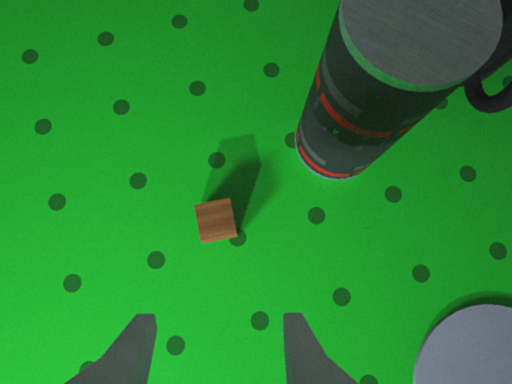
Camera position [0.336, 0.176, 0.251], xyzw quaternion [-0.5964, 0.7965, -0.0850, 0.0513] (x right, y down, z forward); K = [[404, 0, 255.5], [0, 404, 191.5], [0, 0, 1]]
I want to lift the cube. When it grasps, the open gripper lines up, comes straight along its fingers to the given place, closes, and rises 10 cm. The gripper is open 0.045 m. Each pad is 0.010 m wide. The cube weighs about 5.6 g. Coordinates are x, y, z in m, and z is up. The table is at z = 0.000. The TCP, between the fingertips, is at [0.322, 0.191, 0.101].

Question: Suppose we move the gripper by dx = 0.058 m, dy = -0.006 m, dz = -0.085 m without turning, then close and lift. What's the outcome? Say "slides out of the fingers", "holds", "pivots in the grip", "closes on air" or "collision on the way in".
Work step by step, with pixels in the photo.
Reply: Open fingertips: [175, 203] and [251, 203]
Their height above the table: 0.015 m
Way in: clear.
The fingers overlap it by 0.011 m from their tips.
Width at the pads: 0.023 m
Once gripped, the pads press on it about 5° from head-on.
Weight: about 5.6 g
Center of mass: [216, 221]
The pads can hold that.
Answer: holds

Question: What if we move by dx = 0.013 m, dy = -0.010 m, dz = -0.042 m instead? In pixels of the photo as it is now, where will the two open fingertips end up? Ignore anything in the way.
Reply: [191, 277] and [288, 276]

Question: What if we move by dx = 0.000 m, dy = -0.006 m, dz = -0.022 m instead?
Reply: [182, 311] and [292, 310]
